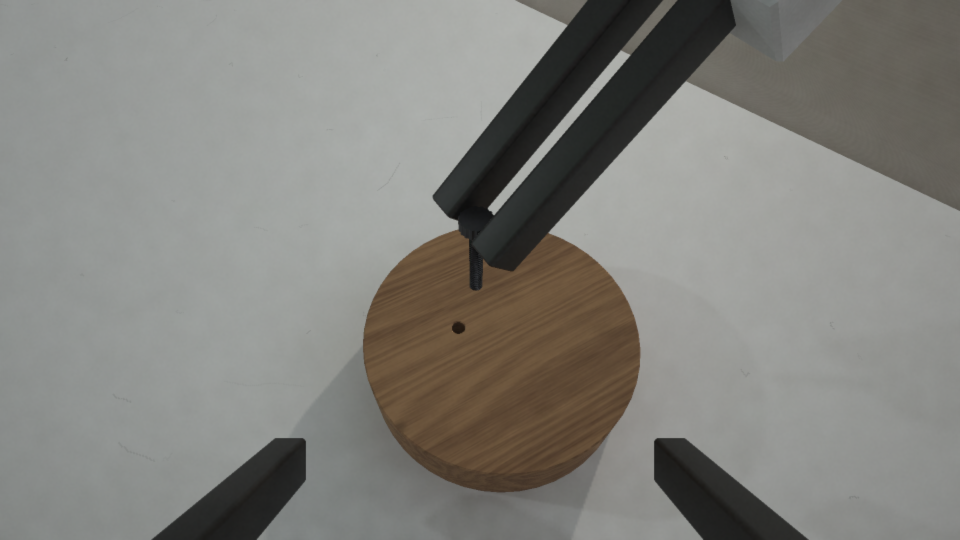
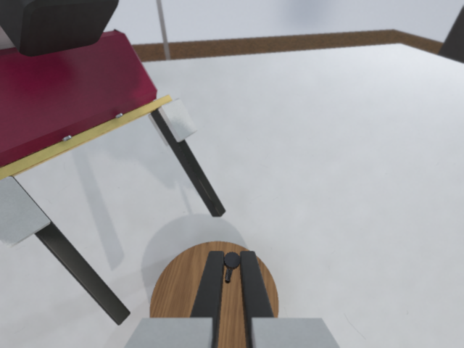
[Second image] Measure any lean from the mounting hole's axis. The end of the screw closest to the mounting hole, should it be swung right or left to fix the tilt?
It should be swung right.
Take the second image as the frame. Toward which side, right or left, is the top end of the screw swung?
right
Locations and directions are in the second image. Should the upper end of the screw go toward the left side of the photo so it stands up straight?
Yes
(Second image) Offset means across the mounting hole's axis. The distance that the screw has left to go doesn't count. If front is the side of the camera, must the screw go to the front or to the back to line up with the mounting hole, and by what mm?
To the back, 6.8 mm.
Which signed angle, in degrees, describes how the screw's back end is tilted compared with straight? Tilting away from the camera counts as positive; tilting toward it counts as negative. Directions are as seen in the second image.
-4°
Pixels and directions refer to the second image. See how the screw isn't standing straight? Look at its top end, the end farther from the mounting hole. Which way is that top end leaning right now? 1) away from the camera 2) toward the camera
2
